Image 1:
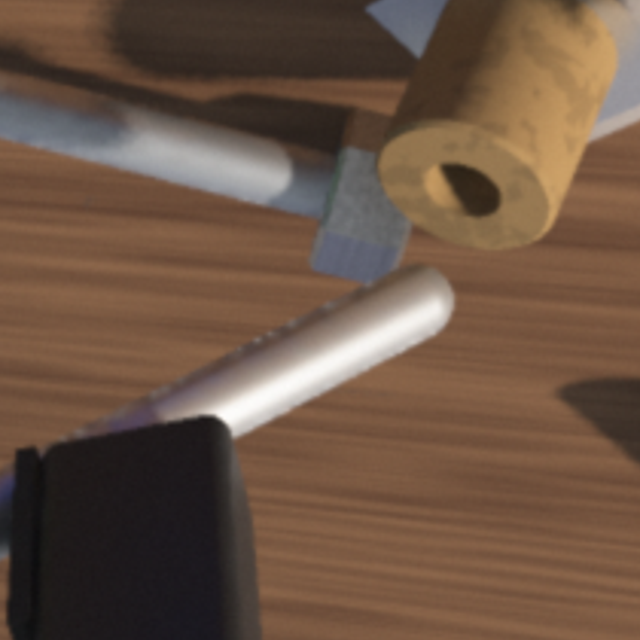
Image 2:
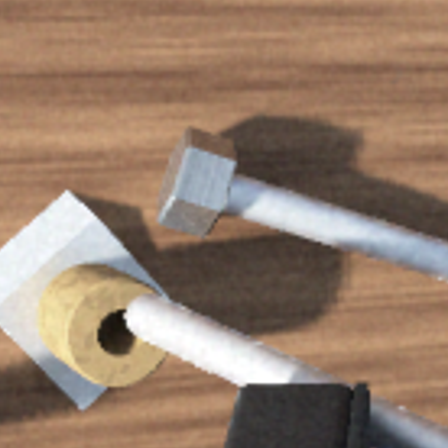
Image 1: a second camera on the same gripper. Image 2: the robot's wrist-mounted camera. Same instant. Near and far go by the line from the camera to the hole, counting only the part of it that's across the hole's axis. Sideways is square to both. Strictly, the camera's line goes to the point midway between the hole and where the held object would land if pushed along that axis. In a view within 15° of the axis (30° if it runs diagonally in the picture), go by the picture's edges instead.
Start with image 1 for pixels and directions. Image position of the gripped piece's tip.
(443, 287)
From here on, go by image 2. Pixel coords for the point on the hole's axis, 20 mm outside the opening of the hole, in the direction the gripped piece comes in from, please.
(172, 364)
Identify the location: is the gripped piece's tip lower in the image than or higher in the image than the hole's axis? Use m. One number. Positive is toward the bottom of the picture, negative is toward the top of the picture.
-0.0031
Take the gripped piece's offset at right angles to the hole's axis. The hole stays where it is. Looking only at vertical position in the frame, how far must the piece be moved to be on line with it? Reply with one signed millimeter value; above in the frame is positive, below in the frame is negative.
-3.1 mm
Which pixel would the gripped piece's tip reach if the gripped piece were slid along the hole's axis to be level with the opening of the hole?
(119, 301)
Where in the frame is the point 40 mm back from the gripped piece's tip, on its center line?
(413, 440)
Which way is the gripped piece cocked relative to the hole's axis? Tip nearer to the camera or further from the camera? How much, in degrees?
nearer, 33°
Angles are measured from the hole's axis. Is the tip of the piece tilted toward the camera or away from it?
toward
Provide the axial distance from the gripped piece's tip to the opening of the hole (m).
0.0056 m
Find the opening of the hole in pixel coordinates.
(120, 332)
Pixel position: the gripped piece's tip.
(132, 308)
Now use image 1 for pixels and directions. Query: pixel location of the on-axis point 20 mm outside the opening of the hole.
(363, 417)
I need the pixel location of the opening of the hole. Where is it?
(463, 190)
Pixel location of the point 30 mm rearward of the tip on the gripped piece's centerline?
(90, 467)
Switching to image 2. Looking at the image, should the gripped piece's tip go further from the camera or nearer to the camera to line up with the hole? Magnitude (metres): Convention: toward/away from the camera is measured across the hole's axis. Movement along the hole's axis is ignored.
further, 0.0022 m
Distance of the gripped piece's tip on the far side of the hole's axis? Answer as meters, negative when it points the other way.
-0.0022
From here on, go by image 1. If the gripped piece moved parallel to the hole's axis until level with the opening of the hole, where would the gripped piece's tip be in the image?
(469, 226)
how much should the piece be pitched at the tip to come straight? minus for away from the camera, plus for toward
+5°
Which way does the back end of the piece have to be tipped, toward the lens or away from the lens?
Away from the lens
